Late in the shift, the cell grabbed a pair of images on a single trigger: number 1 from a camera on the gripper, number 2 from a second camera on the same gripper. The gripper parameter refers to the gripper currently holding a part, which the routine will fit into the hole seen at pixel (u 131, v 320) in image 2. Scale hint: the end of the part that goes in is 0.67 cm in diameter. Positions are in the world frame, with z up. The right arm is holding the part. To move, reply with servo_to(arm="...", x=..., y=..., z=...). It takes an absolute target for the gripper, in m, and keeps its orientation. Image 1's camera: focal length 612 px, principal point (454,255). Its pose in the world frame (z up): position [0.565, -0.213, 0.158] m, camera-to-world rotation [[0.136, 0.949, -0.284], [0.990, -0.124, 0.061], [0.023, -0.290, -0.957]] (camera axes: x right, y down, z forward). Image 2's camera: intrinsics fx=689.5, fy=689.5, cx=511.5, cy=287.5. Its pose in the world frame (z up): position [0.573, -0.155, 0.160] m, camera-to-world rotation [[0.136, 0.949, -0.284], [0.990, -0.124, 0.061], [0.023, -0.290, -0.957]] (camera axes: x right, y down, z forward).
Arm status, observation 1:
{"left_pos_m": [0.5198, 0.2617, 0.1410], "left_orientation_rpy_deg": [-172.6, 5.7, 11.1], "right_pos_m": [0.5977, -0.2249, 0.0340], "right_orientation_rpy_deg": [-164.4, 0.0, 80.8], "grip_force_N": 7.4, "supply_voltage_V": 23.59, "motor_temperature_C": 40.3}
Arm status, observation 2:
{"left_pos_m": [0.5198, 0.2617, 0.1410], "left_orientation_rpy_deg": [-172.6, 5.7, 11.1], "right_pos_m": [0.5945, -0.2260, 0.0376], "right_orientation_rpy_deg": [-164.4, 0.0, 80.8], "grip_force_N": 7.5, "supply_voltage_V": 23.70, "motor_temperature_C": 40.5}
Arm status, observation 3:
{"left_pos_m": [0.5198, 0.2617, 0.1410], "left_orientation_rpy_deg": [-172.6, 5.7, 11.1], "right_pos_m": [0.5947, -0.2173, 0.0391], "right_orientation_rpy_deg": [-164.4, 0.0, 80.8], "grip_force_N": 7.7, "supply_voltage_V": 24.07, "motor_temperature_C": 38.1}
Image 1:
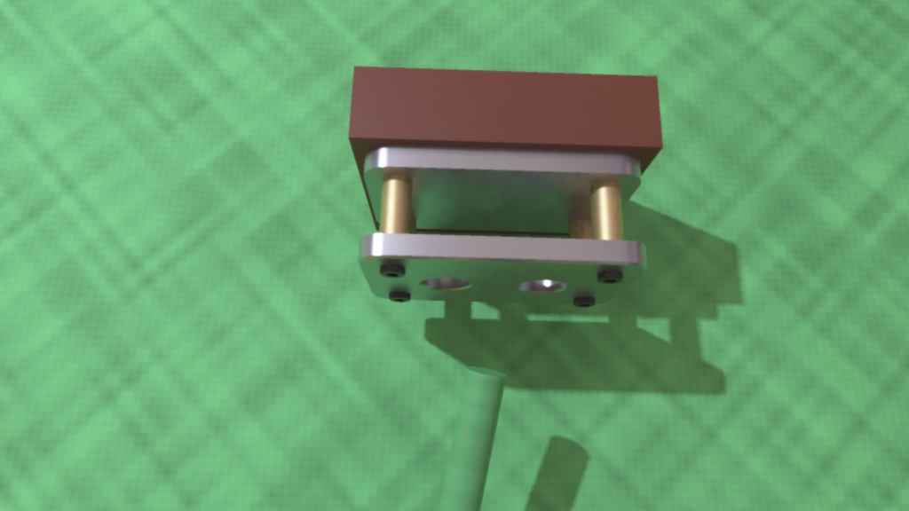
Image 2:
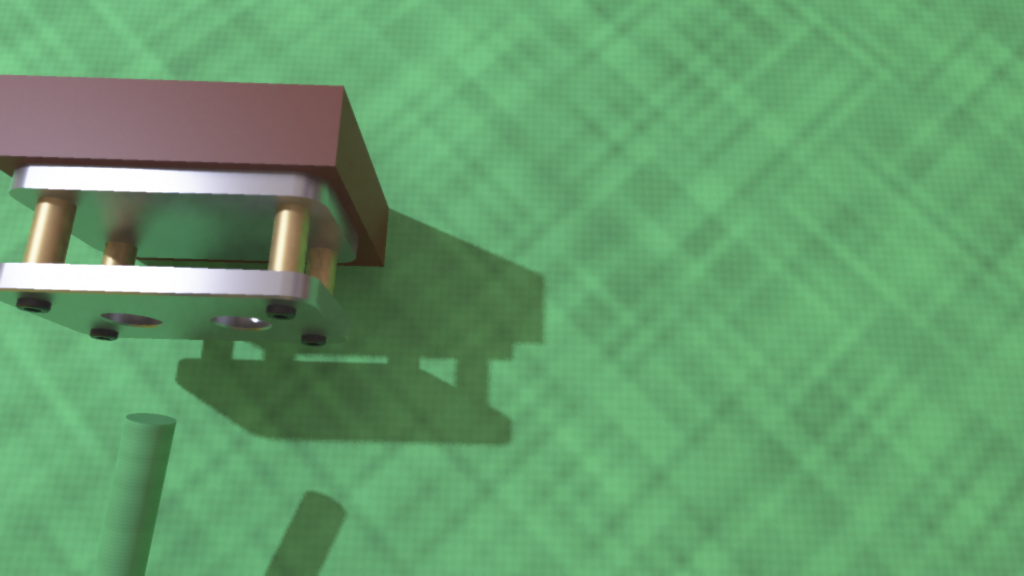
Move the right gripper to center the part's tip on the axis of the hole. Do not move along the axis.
servo_to(arm="right", x=0.5936, y=-0.2242, z=0.0363)
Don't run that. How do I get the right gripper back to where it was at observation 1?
servo_to(arm="right", x=0.5977, y=-0.2249, z=0.0340)
